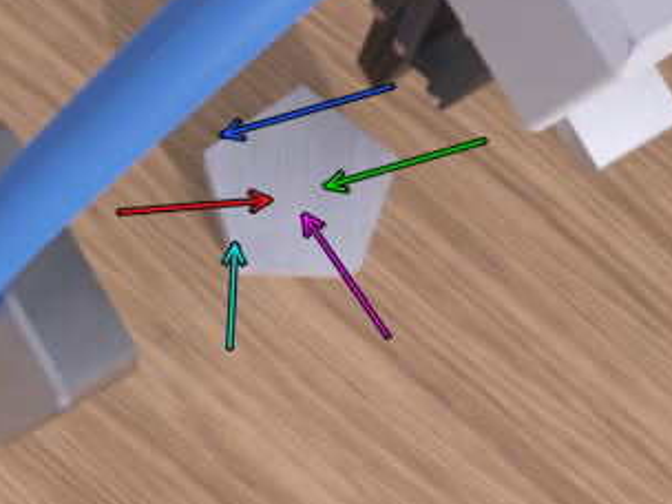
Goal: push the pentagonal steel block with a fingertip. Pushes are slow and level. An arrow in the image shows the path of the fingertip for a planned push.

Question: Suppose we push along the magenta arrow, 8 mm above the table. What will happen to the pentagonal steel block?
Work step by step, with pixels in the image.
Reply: The push goes from (387, 336) to (304, 215).
In the image, it goes mostly up.
The center of mass is at (295, 194). Projected to the push's height, it's at (292, 198).
The push's line passes through the center of mass.
Pushing up, through the center of mass, slides it with almost no turn.
Answer: It slides along with almost no turn.
